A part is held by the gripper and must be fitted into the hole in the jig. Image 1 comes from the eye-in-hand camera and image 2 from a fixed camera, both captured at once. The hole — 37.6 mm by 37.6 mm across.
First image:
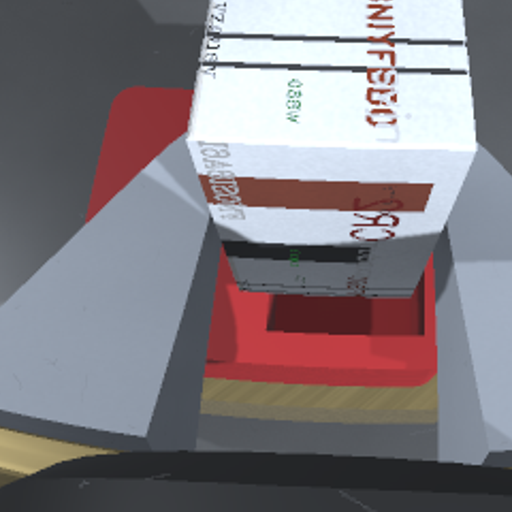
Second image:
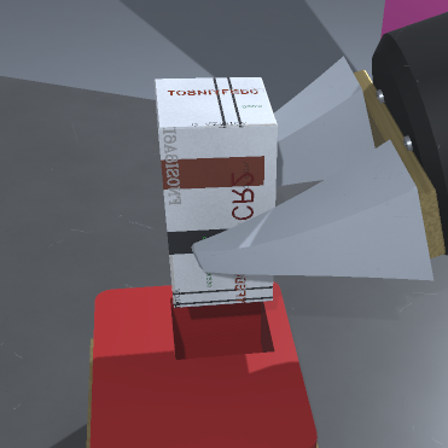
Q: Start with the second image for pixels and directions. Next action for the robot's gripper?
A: Shift the part 5 mm away from the camera. Then push it straight in.
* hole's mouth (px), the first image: (348, 261)
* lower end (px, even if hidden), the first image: (328, 218)
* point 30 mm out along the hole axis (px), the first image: (354, 217)
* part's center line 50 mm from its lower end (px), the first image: (333, 93)
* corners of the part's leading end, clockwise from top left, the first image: (256, 146), (406, 151), (408, 296), (242, 289)
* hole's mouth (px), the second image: (220, 323)
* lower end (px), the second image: (219, 275)
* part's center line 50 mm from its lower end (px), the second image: (214, 149)
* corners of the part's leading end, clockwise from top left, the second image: (170, 251), (258, 246), (271, 300), (175, 307)
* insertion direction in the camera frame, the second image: [-0.06, 0.73, 0.68]
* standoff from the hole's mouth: 28 mm
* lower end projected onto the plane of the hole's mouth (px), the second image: (221, 332)
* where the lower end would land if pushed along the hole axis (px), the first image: (326, 259)
